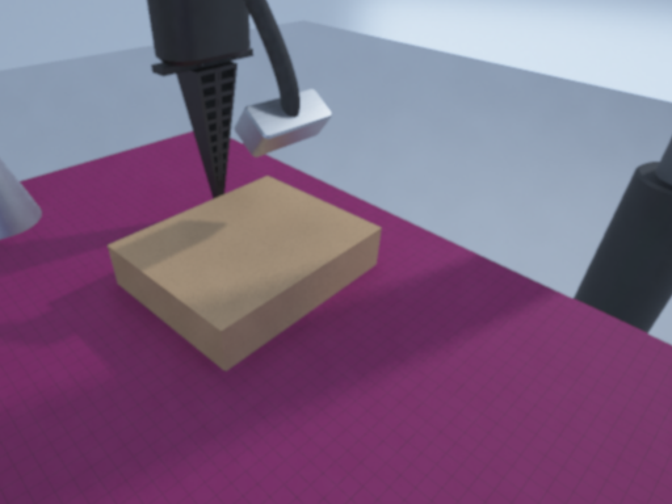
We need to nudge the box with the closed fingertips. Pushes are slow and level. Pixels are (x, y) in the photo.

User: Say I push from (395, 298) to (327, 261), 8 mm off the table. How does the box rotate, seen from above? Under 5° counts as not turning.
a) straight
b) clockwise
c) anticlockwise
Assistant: c
